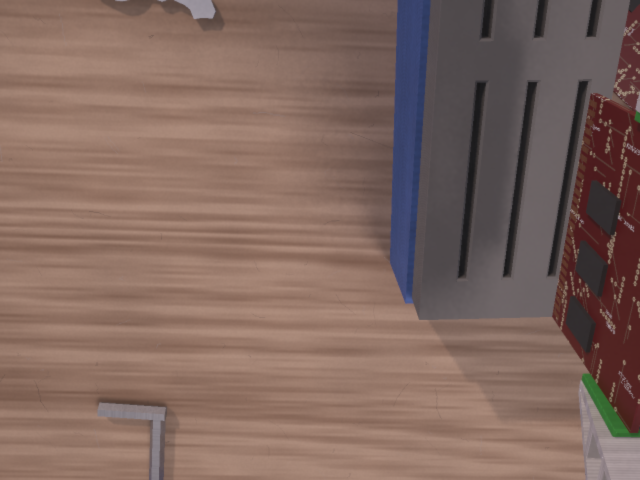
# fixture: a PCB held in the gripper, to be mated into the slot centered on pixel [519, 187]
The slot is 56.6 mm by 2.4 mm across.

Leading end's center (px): [572, 213]
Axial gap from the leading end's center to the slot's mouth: 27.3 mm
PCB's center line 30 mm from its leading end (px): [633, 274]
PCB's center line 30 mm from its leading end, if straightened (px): [635, 273]
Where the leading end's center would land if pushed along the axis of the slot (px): [533, 174]
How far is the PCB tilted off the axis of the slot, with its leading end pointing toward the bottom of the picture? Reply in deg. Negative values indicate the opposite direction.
0
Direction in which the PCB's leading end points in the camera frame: [-0.03, -0.42, 0.91]
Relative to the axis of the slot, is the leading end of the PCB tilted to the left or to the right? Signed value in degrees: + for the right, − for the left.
+1
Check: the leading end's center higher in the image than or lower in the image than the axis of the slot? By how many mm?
Higher, 3.4 mm
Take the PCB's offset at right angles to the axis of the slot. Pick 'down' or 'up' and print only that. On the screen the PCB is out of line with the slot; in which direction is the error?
up
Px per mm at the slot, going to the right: 3.6
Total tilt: 1°
